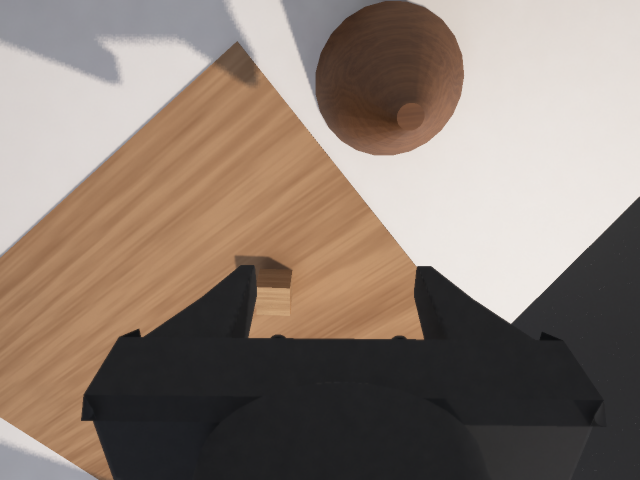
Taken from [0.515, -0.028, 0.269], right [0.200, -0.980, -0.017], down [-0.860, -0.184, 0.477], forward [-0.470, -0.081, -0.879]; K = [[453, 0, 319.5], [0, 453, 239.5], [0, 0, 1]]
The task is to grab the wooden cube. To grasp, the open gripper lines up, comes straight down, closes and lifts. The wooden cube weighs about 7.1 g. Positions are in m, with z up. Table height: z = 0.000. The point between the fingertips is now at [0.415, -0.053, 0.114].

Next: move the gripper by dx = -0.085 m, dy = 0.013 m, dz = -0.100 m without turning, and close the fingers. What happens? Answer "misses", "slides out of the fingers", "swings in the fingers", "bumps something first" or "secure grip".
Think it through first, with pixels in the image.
Open fingertips: [242, 296] and [336, 297]
Their height above the table: 0.014 m
Way in: clear.
The fingers overlap it by 0.009 m from their tips.
Width at the pads: 0.023 m
Once gripped, the pads press on it head-on.
Weight: about 7.1 g
Center of mass: [274, 292], 0.003 m horizontally from the middle of where it's gripped
The pads can hold that.
Answer: secure grip

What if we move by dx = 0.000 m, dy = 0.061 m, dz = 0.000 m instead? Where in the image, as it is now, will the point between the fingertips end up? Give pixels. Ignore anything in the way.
[185, 253]

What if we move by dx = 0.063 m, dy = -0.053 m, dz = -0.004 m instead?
[515, 157]

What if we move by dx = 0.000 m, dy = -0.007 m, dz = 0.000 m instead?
[351, 283]

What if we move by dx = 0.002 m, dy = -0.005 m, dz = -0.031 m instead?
[344, 241]

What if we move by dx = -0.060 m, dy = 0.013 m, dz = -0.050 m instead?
[289, 314]

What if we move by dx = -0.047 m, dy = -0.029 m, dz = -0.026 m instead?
[370, 336]

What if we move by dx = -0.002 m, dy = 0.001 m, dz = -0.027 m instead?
[332, 251]

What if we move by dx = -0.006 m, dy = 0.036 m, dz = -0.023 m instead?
[254, 248]
